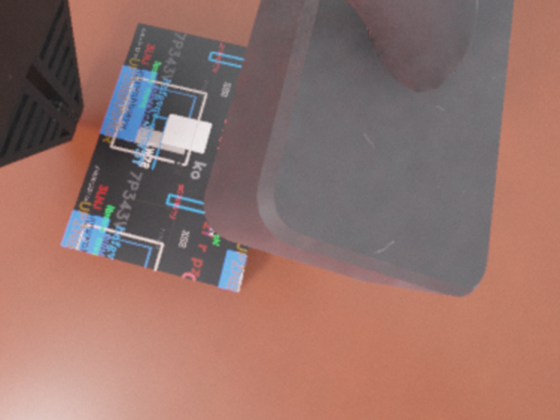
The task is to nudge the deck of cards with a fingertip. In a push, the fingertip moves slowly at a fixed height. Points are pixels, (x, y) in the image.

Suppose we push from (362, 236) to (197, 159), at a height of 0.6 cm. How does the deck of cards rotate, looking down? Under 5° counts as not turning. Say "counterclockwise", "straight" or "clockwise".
straight
